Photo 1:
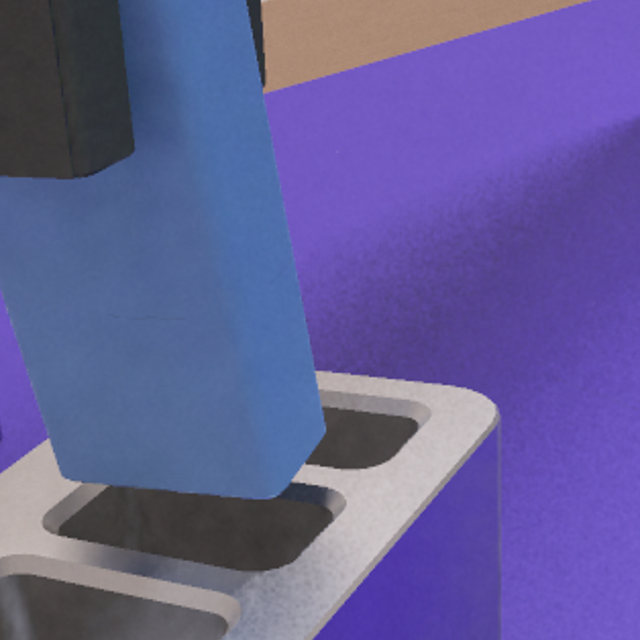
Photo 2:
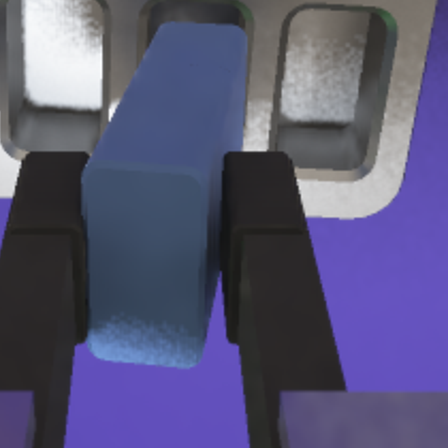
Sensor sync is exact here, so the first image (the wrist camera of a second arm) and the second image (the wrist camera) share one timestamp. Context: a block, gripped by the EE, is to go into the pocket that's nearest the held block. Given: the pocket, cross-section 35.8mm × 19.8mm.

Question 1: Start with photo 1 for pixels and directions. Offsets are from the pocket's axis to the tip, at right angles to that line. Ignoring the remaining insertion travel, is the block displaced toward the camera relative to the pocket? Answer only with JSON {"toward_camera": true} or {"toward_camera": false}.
{"toward_camera": false}
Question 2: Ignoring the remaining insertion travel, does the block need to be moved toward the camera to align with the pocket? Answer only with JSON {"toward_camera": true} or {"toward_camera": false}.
{"toward_camera": true}
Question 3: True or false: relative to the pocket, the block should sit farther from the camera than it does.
False
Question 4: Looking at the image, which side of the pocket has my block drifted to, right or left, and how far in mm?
Right, 1.1 mm
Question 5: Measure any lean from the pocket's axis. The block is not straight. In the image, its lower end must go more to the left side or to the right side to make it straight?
left
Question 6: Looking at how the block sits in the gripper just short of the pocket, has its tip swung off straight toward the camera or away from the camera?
Its tip has swung 4.6° away from the camera.
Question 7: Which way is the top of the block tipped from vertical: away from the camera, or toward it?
toward
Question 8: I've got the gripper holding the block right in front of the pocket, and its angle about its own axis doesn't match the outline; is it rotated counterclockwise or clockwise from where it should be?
It's rotated 2.8° counterclockwise from where it should be.
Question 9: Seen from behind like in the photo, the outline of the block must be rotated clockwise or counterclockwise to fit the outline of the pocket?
clockwise
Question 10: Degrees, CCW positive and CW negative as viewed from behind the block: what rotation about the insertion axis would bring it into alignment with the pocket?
-2.8°
